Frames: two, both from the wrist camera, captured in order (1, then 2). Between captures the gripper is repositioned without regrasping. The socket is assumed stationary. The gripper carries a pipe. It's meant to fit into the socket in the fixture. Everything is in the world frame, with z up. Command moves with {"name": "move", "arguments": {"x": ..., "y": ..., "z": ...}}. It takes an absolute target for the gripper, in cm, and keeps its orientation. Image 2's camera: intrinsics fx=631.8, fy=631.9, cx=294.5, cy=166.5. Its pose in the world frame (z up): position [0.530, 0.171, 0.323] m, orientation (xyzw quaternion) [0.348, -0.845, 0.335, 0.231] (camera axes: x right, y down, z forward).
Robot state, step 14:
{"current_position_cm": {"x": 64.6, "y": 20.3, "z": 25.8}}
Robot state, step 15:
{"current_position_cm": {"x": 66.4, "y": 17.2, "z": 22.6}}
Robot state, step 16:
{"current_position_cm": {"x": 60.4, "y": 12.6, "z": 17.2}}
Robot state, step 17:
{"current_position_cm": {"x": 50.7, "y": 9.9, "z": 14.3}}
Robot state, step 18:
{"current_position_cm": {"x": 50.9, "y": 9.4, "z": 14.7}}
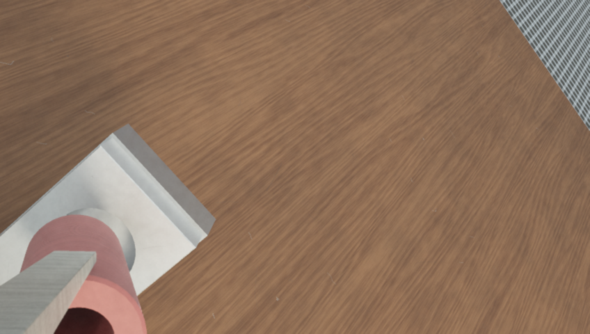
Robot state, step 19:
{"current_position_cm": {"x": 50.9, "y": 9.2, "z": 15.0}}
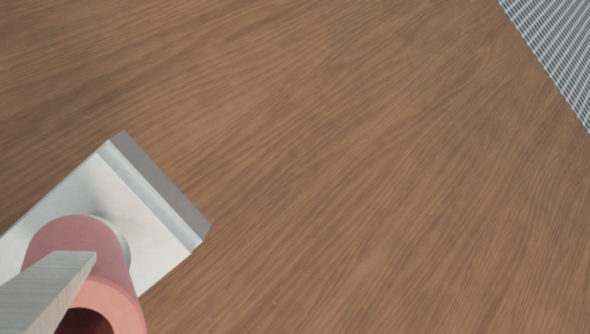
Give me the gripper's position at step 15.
{"x": 66.4, "y": 17.2, "z": 22.6}
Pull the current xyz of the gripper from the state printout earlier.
{"x": 50.9, "y": 9.2, "z": 15.0}
